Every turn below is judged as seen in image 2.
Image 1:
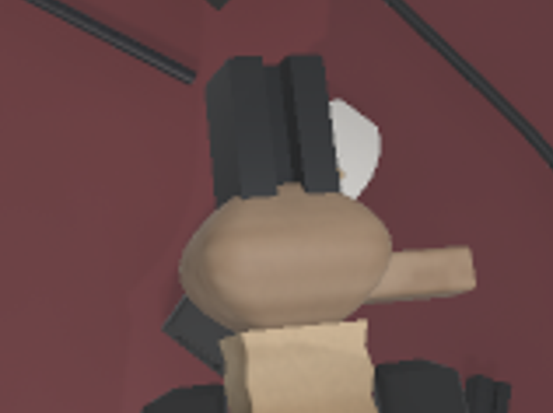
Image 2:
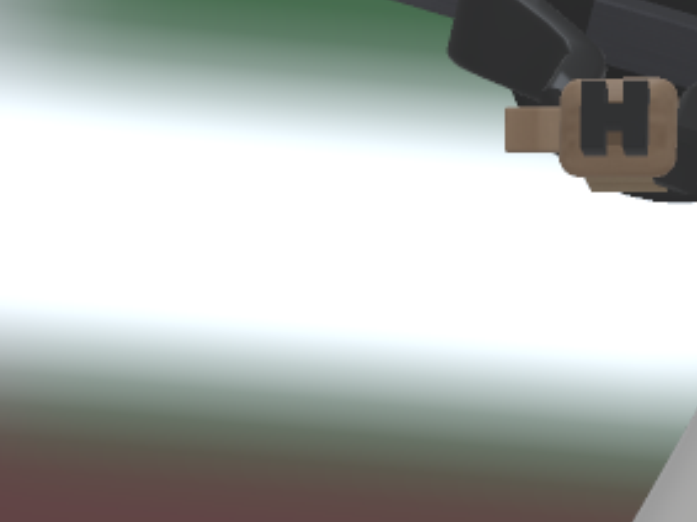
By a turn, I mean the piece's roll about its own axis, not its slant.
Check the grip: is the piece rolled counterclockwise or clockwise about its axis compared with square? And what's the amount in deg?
17° counterclockwise
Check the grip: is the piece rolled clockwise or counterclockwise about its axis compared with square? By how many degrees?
17° counterclockwise
